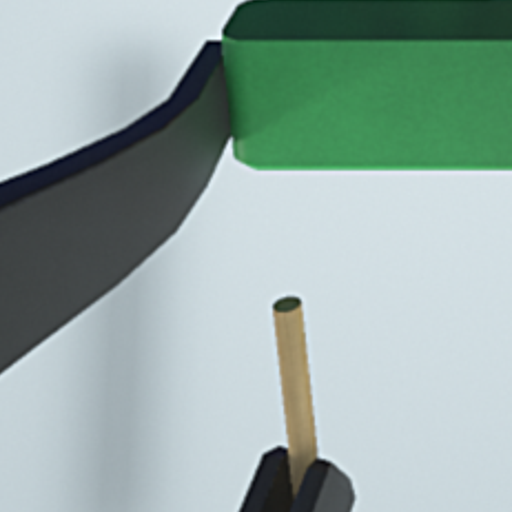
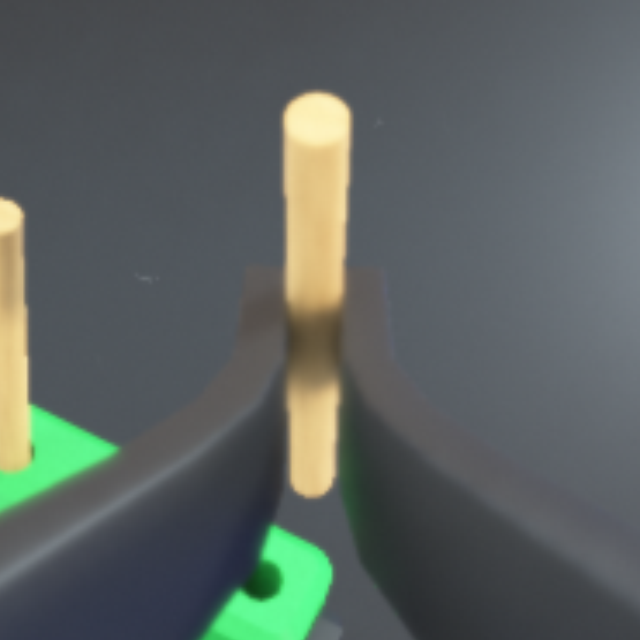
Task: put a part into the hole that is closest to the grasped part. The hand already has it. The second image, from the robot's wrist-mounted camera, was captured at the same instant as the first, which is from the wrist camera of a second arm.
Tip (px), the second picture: (311, 476)

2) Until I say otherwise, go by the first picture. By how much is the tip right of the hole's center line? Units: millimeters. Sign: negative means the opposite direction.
-2.6

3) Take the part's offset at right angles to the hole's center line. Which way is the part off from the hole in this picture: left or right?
left

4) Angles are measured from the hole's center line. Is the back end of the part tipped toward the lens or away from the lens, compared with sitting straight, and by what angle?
Toward the lens, 10°

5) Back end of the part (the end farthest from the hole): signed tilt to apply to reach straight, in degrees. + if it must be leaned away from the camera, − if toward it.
10°
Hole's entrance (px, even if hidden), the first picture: (294, 149)
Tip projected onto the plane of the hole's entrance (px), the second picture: (281, 588)
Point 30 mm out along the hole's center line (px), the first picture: (306, 328)
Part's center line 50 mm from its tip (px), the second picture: (316, 199)
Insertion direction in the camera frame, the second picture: [-0.14, 0.66, 0.73]
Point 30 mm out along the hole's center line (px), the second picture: (292, 446)
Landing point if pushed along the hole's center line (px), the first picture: (275, 148)
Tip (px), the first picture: (287, 304)
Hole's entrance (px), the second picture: (260, 579)
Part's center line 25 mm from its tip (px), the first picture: (303, 456)

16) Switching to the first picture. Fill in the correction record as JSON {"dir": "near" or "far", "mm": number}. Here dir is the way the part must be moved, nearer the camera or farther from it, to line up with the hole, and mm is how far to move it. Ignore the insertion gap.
{"dir": "near", "mm": 0.8}

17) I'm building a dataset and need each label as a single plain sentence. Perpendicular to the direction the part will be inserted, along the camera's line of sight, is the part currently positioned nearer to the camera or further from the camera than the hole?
It is positioned further from the camera.

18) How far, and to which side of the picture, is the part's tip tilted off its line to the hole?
2° to the left

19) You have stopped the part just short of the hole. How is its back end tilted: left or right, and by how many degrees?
Right, 2°

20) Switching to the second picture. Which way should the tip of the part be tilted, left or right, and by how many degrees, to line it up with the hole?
Left, 6 degrees

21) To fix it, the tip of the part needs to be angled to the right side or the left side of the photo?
It needs to be angled to the left side.
